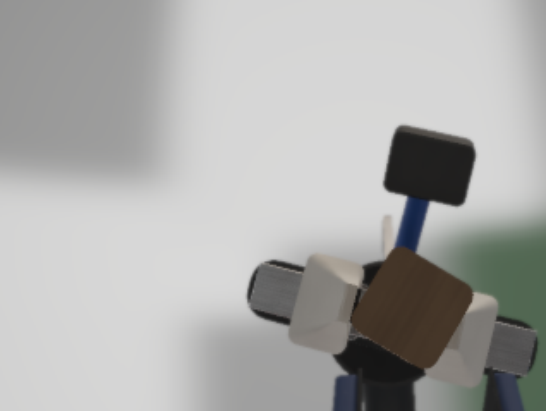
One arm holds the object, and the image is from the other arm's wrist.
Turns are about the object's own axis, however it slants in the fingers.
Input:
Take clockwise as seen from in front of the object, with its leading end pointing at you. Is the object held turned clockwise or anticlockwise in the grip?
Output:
Clockwise

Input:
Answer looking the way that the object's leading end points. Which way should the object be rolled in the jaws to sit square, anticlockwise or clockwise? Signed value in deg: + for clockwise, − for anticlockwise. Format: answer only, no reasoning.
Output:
17

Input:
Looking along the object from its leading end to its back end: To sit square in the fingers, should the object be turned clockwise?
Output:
No
